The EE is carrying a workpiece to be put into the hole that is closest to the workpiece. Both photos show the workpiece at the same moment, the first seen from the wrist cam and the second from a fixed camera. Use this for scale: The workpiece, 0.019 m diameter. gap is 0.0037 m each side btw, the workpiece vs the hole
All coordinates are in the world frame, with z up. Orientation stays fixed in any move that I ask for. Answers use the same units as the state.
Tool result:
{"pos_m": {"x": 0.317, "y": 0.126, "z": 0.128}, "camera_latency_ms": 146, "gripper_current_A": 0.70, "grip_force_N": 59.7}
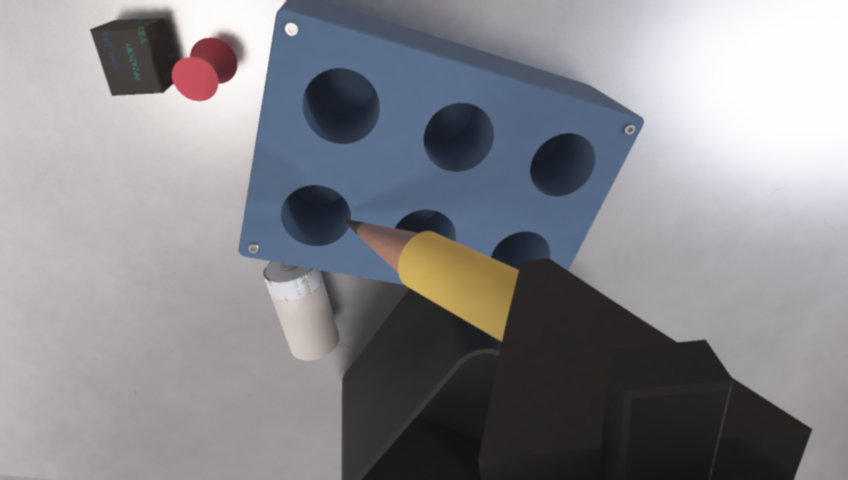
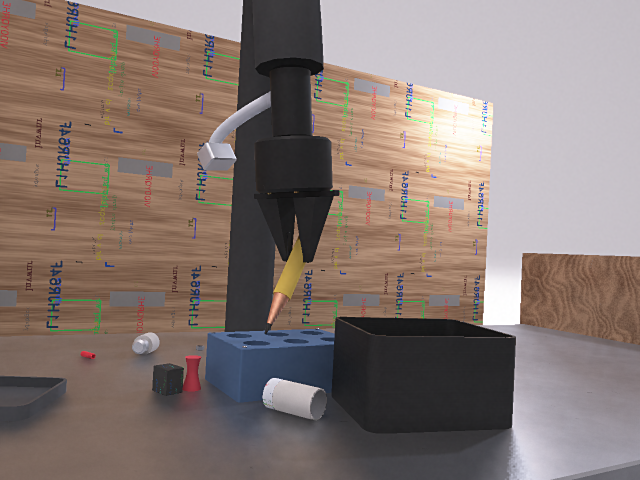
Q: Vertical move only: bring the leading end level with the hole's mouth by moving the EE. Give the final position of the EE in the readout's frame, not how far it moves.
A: {"x": 0.317, "y": 0.126, "z": 0.120}
